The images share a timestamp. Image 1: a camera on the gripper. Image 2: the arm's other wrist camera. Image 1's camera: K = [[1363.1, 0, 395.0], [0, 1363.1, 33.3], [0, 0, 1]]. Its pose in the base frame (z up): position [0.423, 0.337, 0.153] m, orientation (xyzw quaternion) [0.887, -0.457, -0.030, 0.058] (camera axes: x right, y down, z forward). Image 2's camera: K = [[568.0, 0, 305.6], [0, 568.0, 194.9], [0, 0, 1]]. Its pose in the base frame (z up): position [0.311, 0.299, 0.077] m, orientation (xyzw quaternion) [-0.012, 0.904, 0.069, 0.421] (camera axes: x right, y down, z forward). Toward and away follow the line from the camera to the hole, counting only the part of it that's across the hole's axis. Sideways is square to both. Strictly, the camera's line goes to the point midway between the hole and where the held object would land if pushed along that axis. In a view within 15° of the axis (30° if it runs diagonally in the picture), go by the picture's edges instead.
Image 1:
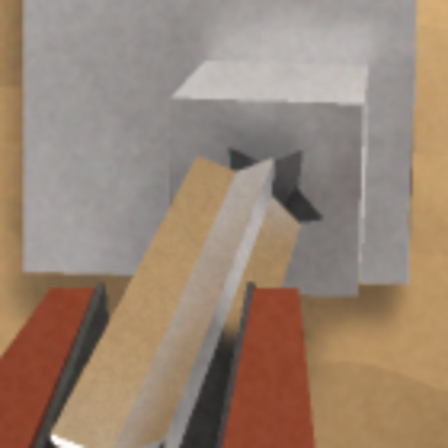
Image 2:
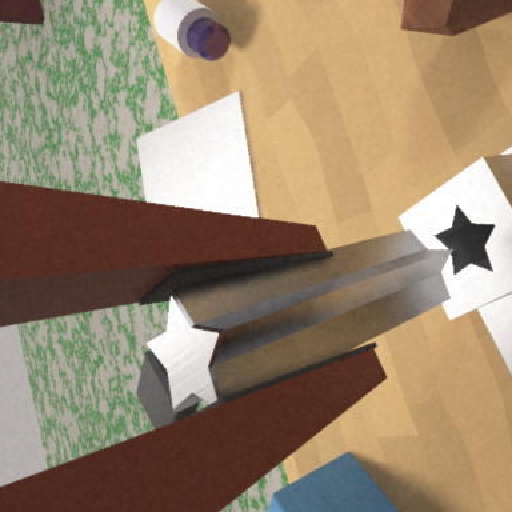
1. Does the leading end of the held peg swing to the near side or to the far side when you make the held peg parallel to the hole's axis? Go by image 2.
Near side
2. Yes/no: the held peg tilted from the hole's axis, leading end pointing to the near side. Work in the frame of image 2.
No
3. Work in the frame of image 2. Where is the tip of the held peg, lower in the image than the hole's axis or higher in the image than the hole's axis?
Lower
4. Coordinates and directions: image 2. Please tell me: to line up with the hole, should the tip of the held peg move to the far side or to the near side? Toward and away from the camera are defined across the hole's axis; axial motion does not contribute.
Near side
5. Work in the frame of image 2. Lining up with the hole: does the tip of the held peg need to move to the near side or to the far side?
Near side
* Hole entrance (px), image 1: (265, 198)
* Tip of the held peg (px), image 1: (238, 203)
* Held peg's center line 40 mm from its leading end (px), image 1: (161, 388)
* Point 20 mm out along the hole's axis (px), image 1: (248, 241)
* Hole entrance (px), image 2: (465, 242)
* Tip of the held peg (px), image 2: (421, 268)
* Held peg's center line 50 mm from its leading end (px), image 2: (230, 340)
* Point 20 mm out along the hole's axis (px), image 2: (401, 260)
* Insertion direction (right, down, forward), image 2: [0.76, -0.11, 0.64]
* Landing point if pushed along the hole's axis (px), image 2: (461, 256)
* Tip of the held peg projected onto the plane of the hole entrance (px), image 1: (250, 178)
